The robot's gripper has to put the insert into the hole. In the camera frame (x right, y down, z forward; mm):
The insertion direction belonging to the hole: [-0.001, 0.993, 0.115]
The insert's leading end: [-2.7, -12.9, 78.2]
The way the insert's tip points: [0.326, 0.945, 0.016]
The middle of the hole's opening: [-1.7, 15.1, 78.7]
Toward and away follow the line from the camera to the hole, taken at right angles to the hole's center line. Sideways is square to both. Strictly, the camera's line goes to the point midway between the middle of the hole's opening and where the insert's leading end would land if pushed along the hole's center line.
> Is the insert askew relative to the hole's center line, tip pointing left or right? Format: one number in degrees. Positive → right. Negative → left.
19
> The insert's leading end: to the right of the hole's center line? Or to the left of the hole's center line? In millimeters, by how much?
left, 0.9 mm
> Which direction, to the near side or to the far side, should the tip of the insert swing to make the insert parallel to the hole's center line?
far side
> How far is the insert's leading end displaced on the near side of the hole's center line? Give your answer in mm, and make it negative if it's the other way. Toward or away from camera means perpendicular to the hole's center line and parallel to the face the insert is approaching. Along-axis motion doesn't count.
-2.7
